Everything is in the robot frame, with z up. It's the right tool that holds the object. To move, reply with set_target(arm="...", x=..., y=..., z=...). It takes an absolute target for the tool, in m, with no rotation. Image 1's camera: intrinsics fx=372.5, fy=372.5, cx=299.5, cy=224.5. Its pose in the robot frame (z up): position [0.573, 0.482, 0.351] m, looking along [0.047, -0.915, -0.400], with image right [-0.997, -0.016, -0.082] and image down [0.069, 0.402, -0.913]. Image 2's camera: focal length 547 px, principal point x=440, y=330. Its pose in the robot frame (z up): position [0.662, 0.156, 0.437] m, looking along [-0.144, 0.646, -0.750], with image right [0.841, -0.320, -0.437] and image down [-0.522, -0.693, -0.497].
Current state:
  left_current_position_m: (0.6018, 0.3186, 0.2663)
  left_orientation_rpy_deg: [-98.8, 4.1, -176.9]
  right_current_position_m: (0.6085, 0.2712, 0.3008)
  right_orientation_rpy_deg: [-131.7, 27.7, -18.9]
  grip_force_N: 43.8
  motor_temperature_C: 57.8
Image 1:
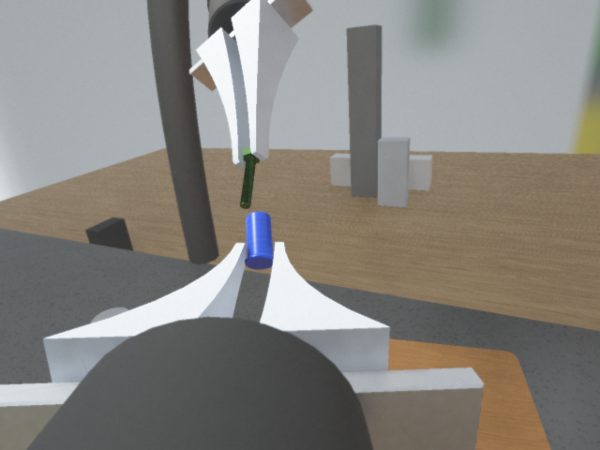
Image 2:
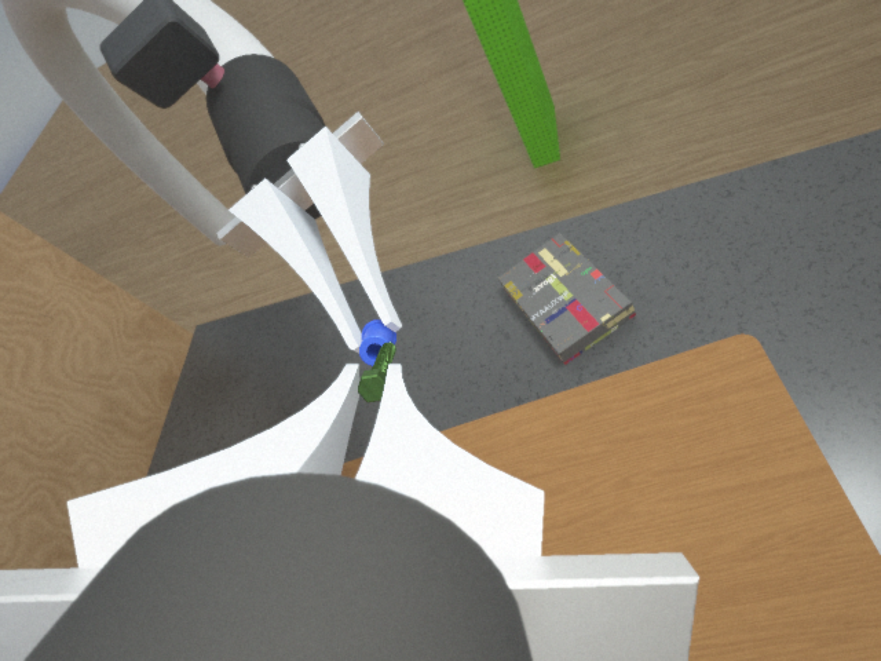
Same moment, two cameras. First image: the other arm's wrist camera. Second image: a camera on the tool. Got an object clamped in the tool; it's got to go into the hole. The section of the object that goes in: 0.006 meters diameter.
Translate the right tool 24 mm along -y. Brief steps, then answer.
Now at (0.6085, 0.2712, 0.3008)
Move by (0.0000, -0.0240, 0.0000)
x: 0.6085 + 0.0000 = 0.6085
y: 0.2712 - 0.0240 = 0.2472
z: 0.3008 + 0.0000 = 0.3008
So: set_target(arm="right", x=0.6085, y=0.2472, z=0.3008)

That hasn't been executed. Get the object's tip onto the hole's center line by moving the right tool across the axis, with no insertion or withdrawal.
set_target(arm="right", x=0.6016, y=0.2712, z=0.3015)
